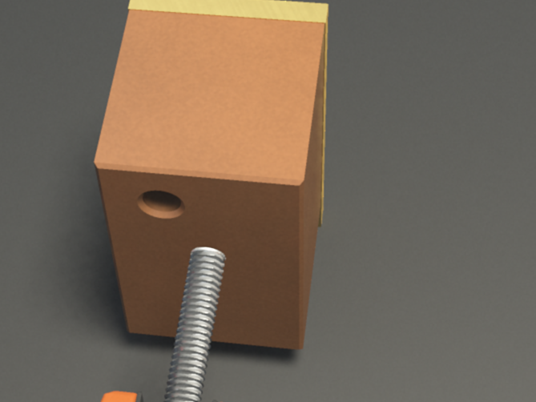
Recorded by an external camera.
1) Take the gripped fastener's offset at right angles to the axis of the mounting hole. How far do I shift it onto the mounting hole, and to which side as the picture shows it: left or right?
9.3 mm to the left

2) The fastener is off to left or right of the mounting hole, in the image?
Right

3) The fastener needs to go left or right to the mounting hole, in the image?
Left

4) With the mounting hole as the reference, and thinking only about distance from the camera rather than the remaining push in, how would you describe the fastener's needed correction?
Further from the camera

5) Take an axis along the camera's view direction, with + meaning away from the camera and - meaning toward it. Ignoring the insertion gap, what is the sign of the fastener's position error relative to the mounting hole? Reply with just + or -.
-

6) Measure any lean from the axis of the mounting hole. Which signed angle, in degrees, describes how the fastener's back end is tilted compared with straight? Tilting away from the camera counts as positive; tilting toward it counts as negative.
+8.8°
